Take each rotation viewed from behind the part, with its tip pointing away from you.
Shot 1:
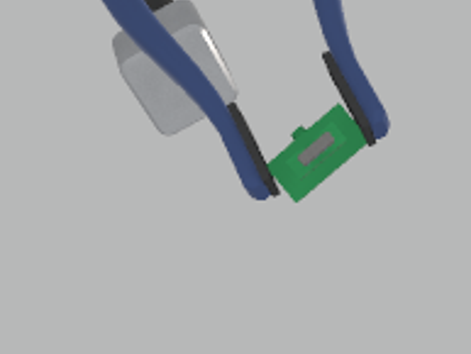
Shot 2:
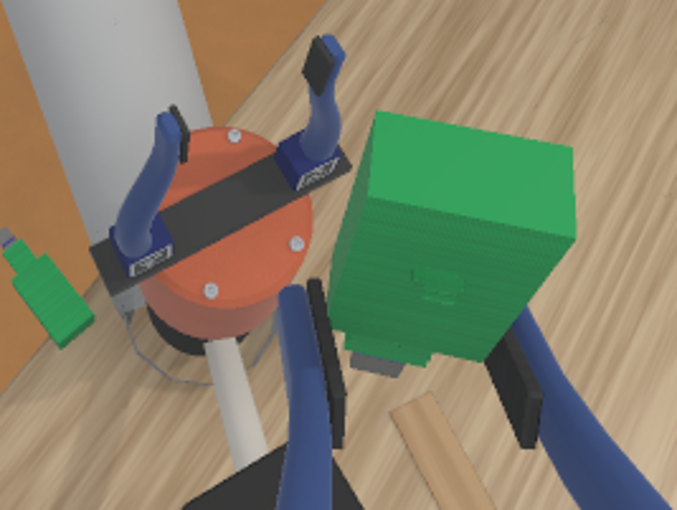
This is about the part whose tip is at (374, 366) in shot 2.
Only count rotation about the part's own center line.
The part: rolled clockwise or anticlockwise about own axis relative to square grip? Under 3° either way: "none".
Clockwise
